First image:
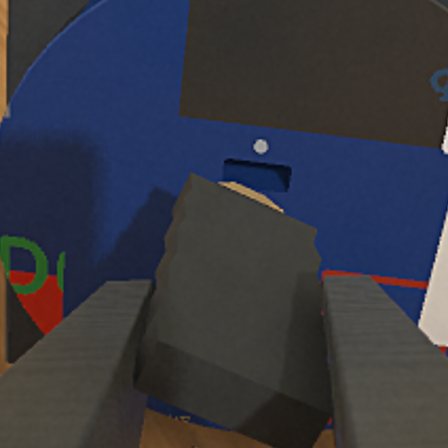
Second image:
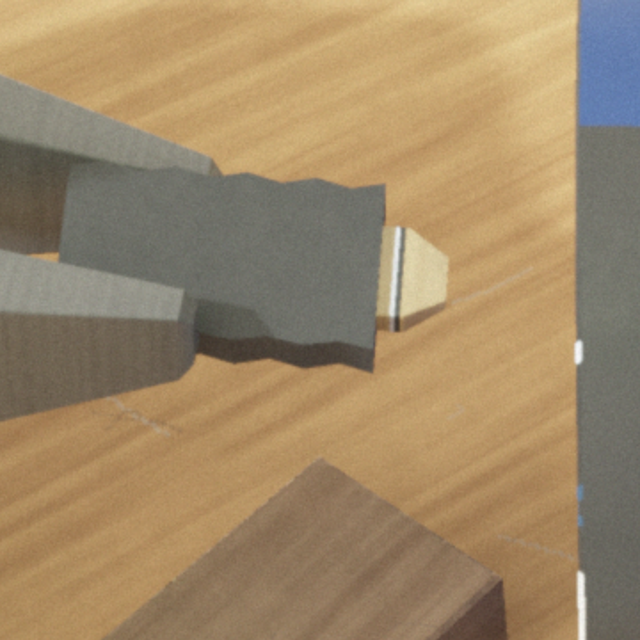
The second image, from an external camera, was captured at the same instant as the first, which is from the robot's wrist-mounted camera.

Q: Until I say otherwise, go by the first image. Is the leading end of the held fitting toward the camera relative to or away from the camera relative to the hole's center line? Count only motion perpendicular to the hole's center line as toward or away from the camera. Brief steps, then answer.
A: The first image: leading end at [246, 194], hole at [256, 175]
The second image: leading end at [446, 283], hole at [584, 333]
Let g be the gap along the axis, d the offset away from the first image's camera, and s the offset to the right in the first image
s ≈ -1.3 mm
In the first image it looks 2.5 mm out along the axis: 0.54 g + 0.84 d + 0.01 s = 2.5
In the second image it looks 12.7 mm out along the axis: 1.0 g - 0.01 d + 0.01 s = 12.7
Solving: g = 12.7 mm, d = -5.1 mm
=> toward

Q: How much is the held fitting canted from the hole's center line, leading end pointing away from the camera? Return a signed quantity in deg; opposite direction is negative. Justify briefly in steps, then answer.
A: If it were straight, the held fitting would be seen about 34° from end-on
It's seen about 28° from end-on
Its rear end leans 34 - 28 = 6° toward the camera, so its leading end points away from the camera
=> 6

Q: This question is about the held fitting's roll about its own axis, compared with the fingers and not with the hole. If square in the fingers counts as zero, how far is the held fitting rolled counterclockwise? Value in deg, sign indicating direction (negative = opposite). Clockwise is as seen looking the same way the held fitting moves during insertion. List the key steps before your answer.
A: Across its leading end, its midline runs from [230, 187] to [262, 201]
Square in the fingers, that would run from [228, 195] to [263, 194]
So it's rolled about 28° clockwise
=> -28

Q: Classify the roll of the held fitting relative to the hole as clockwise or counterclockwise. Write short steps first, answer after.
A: Across its leading end, its midline runs from [230, 187] to [262, 201]
Matched to the hole, that would run from [228, 192] to [263, 196]
So it's rolled about 18° clockwise
=> clockwise
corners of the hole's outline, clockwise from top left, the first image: [224, 157], [292, 166], [288, 193], [220, 185]
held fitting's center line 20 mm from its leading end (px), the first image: [240, 290]
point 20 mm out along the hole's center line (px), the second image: [371, 334]
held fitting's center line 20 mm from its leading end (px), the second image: [228, 266]
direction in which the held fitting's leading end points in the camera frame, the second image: [0.99, 0.06, 0.16]
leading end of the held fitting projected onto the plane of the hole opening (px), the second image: [583, 282]
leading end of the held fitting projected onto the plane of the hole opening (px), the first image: [249, 144]

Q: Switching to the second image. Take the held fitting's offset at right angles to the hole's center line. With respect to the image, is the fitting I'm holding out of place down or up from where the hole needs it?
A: up

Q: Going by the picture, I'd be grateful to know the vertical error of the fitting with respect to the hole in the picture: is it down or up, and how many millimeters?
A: Up, 4.8 mm
